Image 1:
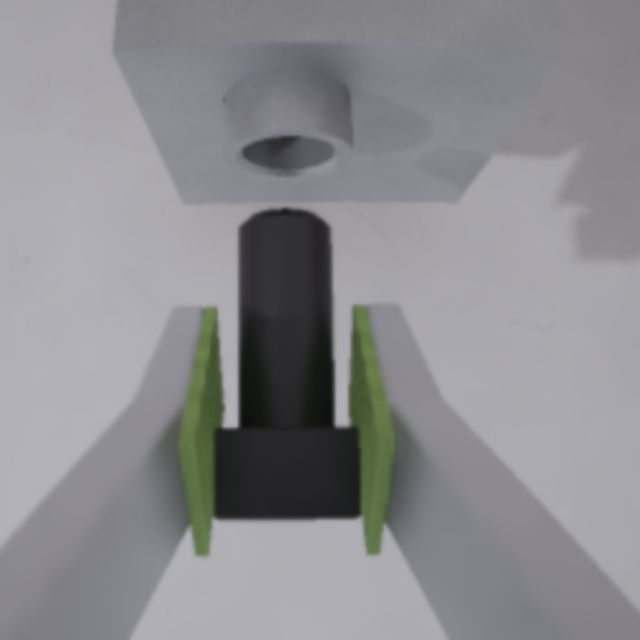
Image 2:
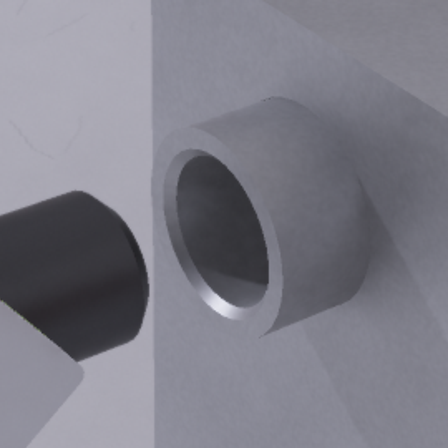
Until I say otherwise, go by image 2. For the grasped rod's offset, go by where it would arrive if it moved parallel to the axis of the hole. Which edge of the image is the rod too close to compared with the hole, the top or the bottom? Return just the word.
top

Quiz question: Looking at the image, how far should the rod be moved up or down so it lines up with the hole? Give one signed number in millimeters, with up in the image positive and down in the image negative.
-1.0 mm
